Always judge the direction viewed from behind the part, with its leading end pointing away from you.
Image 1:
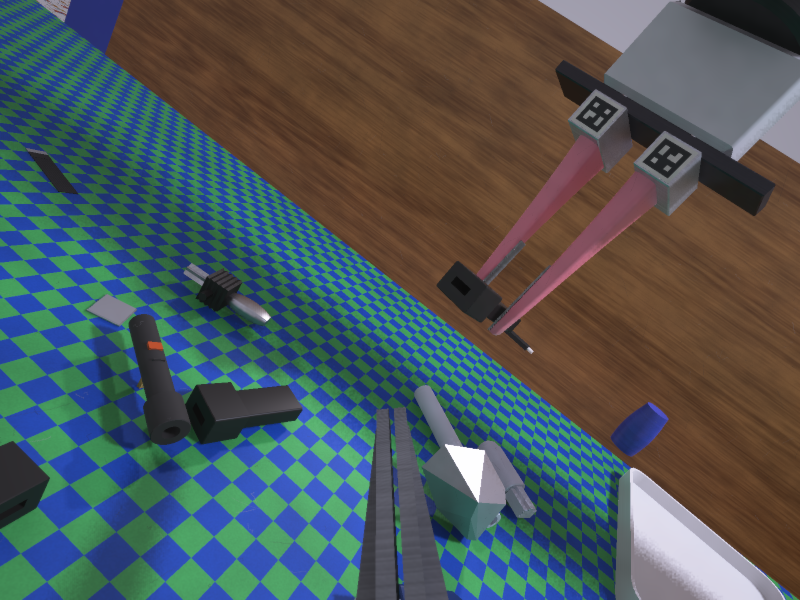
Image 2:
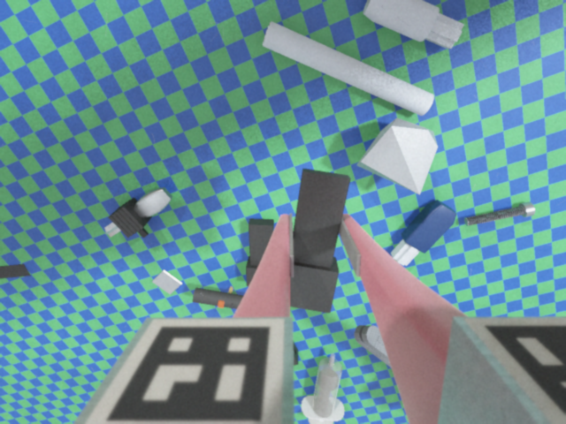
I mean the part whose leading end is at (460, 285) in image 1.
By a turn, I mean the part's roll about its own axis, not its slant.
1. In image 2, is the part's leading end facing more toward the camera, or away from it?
Away

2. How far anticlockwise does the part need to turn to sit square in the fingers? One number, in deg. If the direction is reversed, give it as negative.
3

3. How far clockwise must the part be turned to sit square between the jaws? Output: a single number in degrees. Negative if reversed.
-3
